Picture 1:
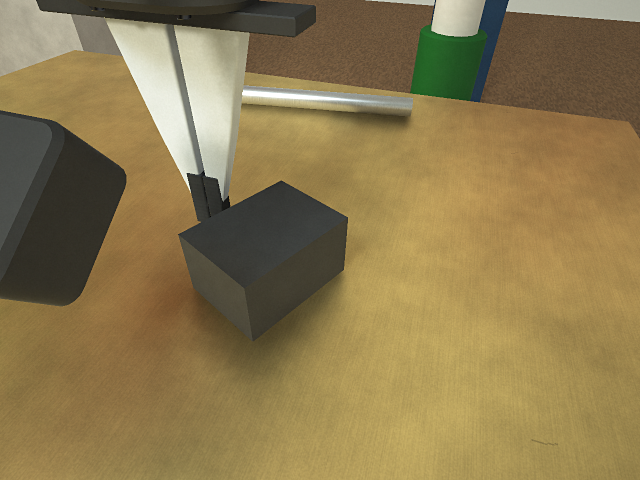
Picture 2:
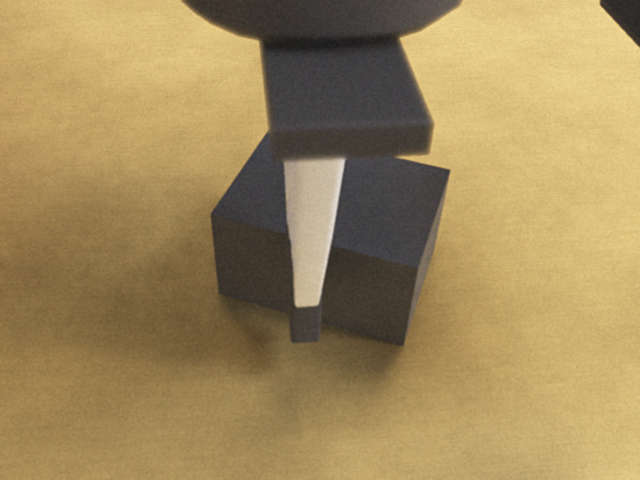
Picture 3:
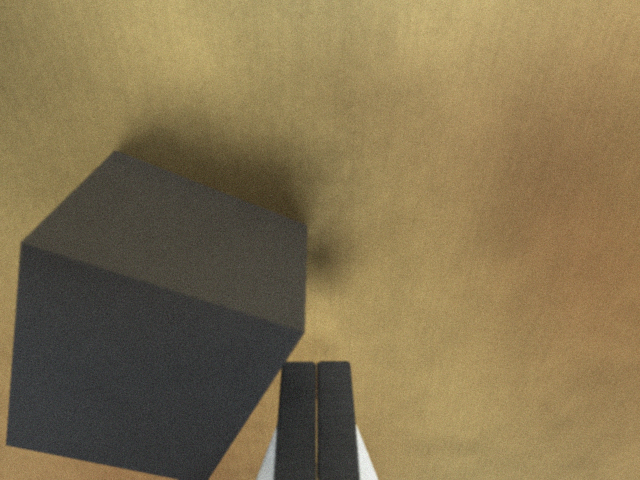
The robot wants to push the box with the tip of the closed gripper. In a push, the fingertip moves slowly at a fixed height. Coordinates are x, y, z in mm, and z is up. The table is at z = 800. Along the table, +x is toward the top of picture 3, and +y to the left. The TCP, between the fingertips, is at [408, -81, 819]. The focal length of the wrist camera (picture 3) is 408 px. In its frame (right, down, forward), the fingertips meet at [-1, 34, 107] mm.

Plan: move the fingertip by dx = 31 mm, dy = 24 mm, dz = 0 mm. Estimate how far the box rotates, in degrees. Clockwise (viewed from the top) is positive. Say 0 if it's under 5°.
-40

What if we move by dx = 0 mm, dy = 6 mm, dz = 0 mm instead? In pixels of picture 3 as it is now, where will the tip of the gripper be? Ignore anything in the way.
[293, 370]

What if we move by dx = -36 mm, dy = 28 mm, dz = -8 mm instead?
[230, 420]

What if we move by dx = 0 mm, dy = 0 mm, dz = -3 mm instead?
[316, 361]

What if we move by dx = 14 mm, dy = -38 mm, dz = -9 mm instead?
[462, 305]
